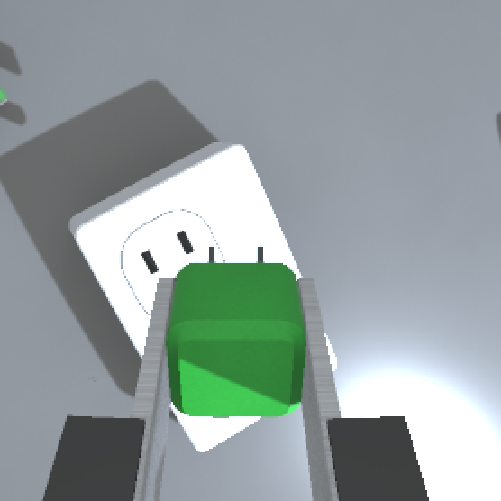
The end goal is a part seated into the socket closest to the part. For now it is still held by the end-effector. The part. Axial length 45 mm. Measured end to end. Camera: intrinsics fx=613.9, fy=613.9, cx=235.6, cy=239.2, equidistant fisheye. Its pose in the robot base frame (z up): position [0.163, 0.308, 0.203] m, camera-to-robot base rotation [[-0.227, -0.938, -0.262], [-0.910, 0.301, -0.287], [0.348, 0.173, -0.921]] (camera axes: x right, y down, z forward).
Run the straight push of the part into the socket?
Not yet. Swing the part's back end 19.4° right and 17.5° up in the image, pivoting on its leading end. Twist it 22.1° counterclockwise, as seen from its back end. Move the part 10 mm left and 4 mm down in the image. Then guide it straight in.
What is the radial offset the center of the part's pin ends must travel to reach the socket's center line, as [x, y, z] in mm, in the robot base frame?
[-1.4, 10.4, 0.0]
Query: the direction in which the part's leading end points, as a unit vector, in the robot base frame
[0.21, -0.39, -0.89]
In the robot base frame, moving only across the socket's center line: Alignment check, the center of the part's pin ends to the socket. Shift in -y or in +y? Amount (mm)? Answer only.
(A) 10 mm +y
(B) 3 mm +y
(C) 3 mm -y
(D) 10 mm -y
A
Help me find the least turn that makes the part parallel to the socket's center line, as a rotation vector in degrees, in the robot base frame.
[23, 13, 0]
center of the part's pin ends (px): (236, 272)
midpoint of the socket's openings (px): (174, 266)
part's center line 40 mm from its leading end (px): (236, 366)
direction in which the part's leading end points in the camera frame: [0.00, -0.47, 0.88]
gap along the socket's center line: 29 mm
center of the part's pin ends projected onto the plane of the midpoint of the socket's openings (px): (204, 251)
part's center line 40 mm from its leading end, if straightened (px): (300, 313)
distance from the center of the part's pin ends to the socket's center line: 10 mm
